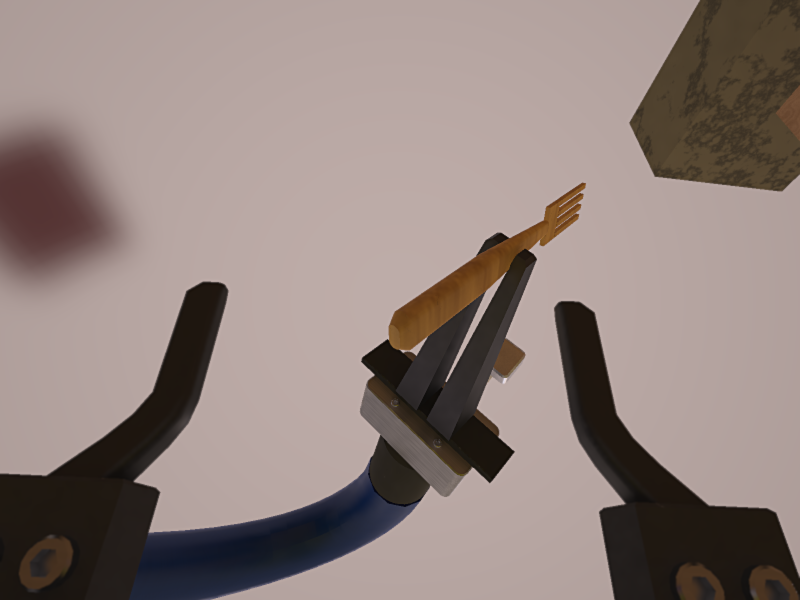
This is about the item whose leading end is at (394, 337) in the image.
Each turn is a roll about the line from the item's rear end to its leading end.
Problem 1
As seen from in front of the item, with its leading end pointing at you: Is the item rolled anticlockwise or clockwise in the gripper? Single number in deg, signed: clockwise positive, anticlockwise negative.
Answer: -17
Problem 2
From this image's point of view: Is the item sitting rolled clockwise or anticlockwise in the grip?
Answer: Anticlockwise
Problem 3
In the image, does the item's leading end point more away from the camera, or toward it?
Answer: Toward
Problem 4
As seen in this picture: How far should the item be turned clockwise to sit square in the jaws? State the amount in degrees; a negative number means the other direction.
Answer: 17
